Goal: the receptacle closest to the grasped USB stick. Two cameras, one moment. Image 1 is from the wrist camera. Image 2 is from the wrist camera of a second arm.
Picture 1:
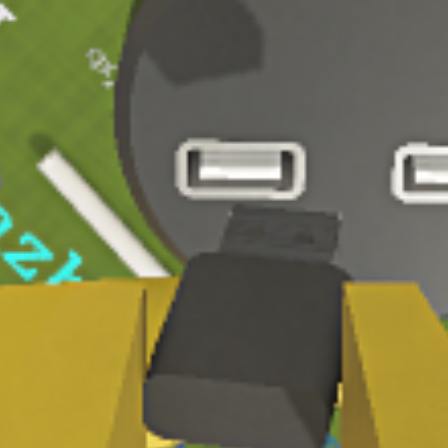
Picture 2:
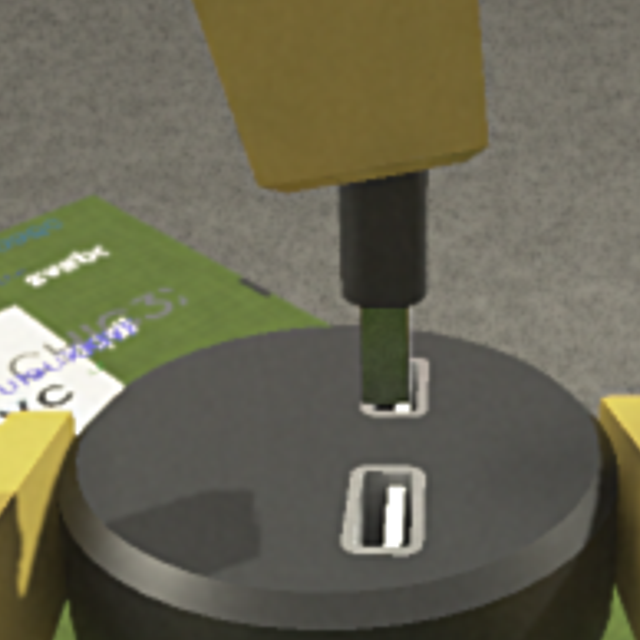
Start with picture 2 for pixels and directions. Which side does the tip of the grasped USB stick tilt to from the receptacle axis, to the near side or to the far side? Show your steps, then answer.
If it were straight, the grasped USB stick would be seen about 64° from end-on
It's seen about 54° from end-on
Its back end leans 64 - 54 = 10° to the near side, so its tip points to the far side
Answer: Far side
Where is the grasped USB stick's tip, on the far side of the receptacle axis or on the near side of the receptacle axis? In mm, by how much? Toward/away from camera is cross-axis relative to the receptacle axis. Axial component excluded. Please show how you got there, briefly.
Picture 2: tip at [387, 367], receptacle at [385, 507]
Picture 1: tip at [287, 225], receptacle at [241, 170]
Let g be the gap along the axis, d the offset away from picture 2's camera, and s the offset to the right in picture 2
s ≈ 0.4 mm
In picture 2 it looks 13.0 mm out along the axis: 0.84 g + 0.54 d = 13.0
In picture 1 it looks 5.2 mm across the axis (right is positive): 1.0 d + 0.05 s = 5.2
Solving: g = 12.1 mm, d = 5.2 mm
Answer: Far side, 5.2 mm
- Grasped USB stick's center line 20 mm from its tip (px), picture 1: [256, 333]
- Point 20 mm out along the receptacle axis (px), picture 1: [240, 263]
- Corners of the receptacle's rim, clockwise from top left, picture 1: [187, 149], [296, 151], [294, 190], [186, 188]
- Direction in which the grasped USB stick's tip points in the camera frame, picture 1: [0.18, -0.38, 0.91]
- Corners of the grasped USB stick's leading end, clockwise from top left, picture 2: [367, 332], [411, 332], [409, 406], [361, 405]
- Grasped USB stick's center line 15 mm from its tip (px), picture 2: [385, 232]
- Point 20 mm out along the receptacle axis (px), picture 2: [381, 313]
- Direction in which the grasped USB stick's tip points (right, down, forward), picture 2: [0.02, 0.90, 0.43]
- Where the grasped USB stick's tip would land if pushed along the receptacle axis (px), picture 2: [388, 478]
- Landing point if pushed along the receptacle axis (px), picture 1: [285, 171]
